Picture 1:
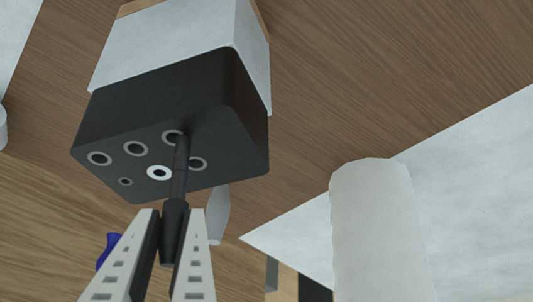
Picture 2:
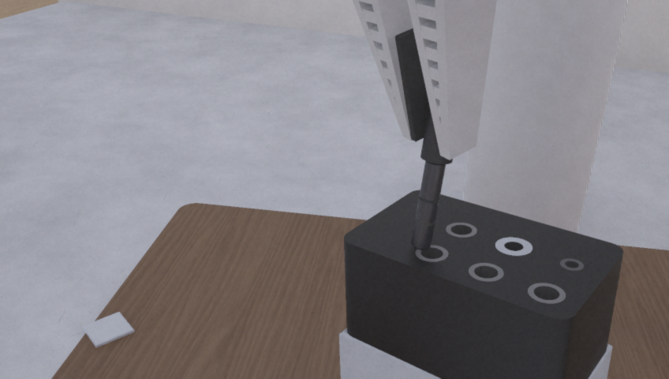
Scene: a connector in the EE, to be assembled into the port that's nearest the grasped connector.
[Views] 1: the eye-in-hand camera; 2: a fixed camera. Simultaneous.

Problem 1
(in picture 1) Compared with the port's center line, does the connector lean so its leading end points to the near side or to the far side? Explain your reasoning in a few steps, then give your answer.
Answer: Leading end at (184, 136)
50 mm back along its center line: (170, 256)
If it were straight, that would be at (167, 248)
The difference has a component of 10.3 px to the far side
At about 1.26 px/mm, that's 10.3 / 1.26 = 8.2 mm
Its rear end leans asin(8.2 / 50) = 9° that way, so its leading end points to the near side
Answer: Near side
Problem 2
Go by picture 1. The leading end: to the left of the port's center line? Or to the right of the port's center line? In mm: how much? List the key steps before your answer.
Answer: Leading end at (184, 136), port at (174, 138)
Gap along the axis ≈ 0.5 mm
Pushed straight in, it lands at (184, 136)
Its miss has a component of 9.6 px right
Scale that way ≈ 2.44 px/mm
Offset = 9.6 / 2.44 = 3.9 mm
Answer: 3.9 mm right
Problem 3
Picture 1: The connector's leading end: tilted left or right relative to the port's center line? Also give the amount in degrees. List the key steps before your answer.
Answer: Leading end at (184, 136)
50 mm back along its center line: (170, 256)
If it were straight, that would be at (167, 248)
The difference has a component of 4.7 px right
At about 2.96 px/mm, that's 4.7 / 2.96 = 1.6 mm
Its rear end leans asin(1.6 / 50) = 2° that way, so its leading end points left
Answer: 2 degrees left
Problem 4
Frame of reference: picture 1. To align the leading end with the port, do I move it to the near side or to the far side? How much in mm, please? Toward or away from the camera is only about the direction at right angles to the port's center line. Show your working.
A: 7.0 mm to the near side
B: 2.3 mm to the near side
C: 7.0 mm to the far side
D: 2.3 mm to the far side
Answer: Picture 1: leading end at (184, 136), port at (174, 138)
Picture 2: leading end at (420, 247), port at (431, 253)
Let g be the gap along the axis, d the offset away from picture 1's camera, and s the offset to the right in picture 1
s ≈ 3.9 mm
In picture 1 it looks -1.1 mm out along the axis: 0.76 g + 0.65 d - 0.01 s = -1.1
In picture 2 it looks -3.7 mm across the axis (right is positive): 0.92 d - 0.4 s = -3.7
Solving: g = 0.6 mm, d = -2.3 mm
Answer: D
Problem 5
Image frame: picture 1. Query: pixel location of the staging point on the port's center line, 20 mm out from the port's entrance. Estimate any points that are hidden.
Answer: (167, 176)
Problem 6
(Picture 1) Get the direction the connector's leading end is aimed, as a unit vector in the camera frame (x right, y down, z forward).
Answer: [-0.01, -0.87, 0.50]
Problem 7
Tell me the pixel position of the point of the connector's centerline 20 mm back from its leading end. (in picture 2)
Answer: (430, 189)
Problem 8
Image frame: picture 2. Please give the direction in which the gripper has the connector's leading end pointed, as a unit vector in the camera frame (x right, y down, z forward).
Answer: [-0.12, 0.93, 0.35]
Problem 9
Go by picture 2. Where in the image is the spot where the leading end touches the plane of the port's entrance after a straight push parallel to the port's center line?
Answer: (420, 248)
